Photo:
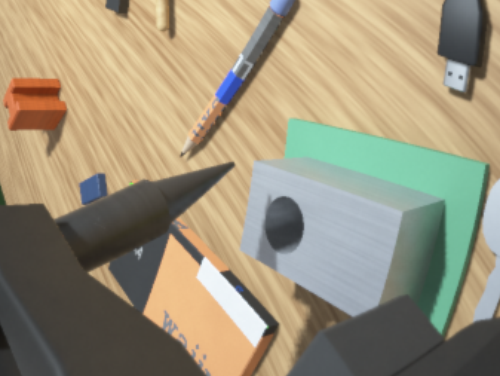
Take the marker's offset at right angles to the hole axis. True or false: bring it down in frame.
True

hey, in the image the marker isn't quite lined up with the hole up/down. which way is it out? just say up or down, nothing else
up

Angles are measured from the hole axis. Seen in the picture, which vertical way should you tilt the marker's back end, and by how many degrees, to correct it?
Up, 18°

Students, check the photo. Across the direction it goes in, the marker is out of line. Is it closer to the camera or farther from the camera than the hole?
Farther

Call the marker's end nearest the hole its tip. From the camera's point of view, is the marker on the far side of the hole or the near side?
The far side
